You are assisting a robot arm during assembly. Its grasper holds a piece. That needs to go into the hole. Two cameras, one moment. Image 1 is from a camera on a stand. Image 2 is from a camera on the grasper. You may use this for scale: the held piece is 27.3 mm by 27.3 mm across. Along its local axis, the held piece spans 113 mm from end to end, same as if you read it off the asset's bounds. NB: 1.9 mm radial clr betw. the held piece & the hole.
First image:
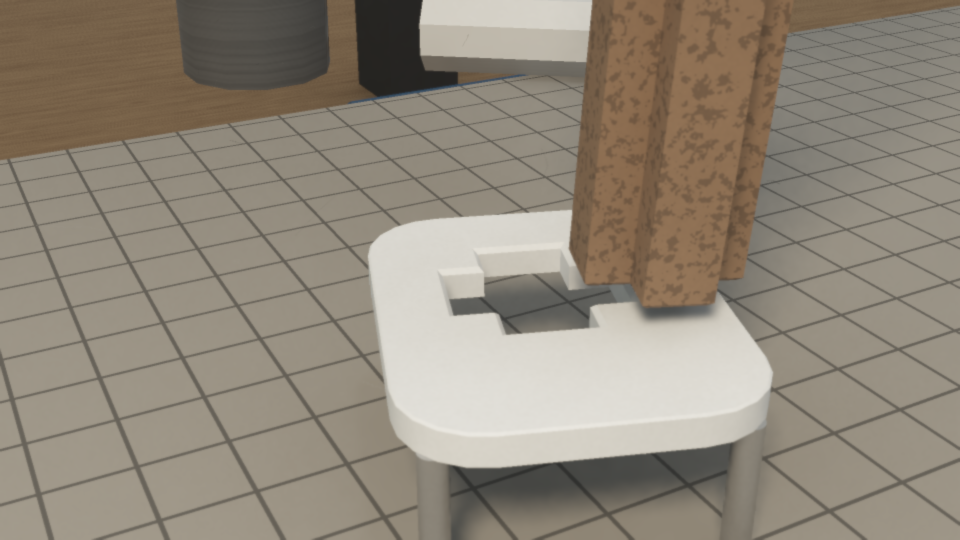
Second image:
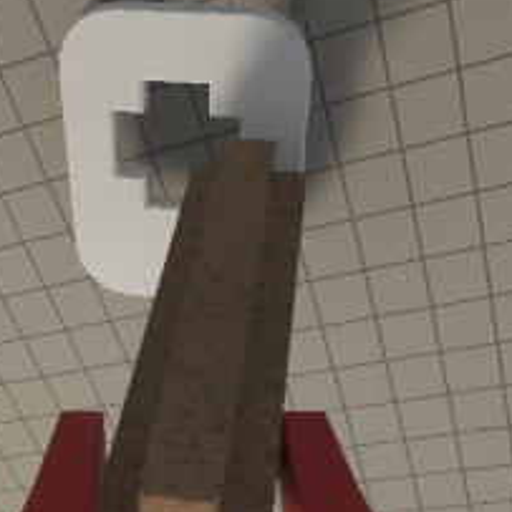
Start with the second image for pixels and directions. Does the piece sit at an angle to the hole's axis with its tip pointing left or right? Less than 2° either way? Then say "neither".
left
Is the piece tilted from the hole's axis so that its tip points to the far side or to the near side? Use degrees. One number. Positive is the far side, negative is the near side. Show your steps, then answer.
Tip at (248, 190)
50 mm back along its center line: (225, 312)
If it were straight, that would be at (215, 301)
The difference has a component of 7.3 px to the far side
At about 4.17 px/mm, that's 7.3 / 4.17 = 1.8 mm
Its back end leans asin(1.8 / 50) = 2° that way, so its tip points to the near side
=> -2
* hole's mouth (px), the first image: (535, 284)
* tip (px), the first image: (653, 267)
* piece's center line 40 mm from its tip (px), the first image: (685, 40)
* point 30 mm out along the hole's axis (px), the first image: (539, 122)
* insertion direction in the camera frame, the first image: [0.00, 0.90, 0.44]
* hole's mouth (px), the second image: (176, 147)
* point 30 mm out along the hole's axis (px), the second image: (149, 203)
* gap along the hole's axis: 5.4 mm
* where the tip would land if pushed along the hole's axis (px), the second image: (251, 181)
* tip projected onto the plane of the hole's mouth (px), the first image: (651, 295)
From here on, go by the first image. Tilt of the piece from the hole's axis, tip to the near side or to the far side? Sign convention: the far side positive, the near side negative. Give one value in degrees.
+2
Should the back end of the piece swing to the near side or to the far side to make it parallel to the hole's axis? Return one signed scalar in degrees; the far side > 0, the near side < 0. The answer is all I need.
+2
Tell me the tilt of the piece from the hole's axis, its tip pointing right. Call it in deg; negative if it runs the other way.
-3
